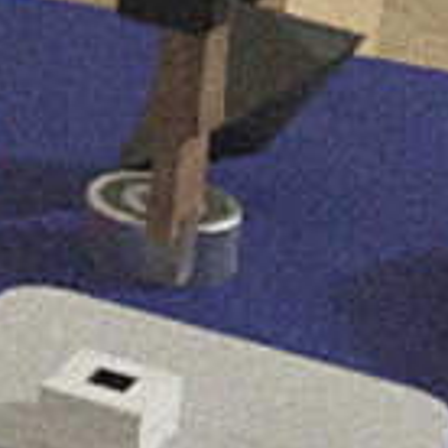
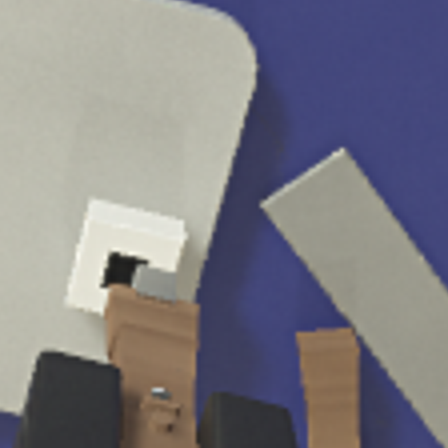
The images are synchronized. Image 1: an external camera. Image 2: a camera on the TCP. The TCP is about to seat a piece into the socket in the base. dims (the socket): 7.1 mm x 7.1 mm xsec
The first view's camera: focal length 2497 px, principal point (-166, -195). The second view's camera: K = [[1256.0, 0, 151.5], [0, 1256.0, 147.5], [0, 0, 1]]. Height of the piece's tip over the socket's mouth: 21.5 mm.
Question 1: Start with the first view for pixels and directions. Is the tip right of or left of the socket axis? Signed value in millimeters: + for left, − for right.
-6.8

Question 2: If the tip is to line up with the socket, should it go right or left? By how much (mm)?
left, 6.8 mm

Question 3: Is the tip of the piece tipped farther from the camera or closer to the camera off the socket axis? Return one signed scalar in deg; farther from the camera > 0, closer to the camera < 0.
0.0

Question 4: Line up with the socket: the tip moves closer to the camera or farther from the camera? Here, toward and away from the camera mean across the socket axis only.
farther

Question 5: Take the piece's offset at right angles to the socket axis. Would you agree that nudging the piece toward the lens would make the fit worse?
Yes
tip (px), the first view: (166, 277)
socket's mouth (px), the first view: (112, 379)
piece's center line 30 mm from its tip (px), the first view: (186, 101)
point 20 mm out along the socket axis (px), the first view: (124, 267)
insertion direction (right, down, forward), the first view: [-0.08, 0.97, 0.22]
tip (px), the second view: (151, 284)
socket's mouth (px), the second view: (124, 273)
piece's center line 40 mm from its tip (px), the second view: (151, 405)
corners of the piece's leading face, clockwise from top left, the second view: (138, 262), (175, 271), (165, 305), (128, 296)
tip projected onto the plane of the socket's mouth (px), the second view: (151, 236)
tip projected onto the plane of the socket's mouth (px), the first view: (152, 400)
